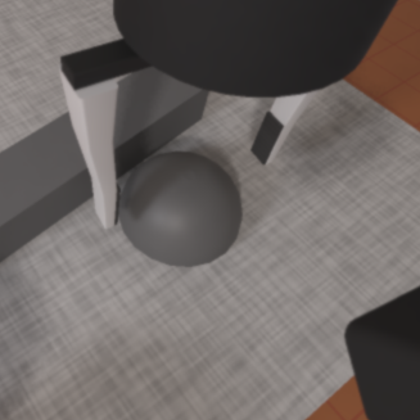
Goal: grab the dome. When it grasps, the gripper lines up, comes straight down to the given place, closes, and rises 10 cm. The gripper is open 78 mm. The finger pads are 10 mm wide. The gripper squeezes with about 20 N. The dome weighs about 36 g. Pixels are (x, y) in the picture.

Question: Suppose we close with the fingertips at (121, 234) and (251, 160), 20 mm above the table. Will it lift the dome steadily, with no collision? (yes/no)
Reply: no
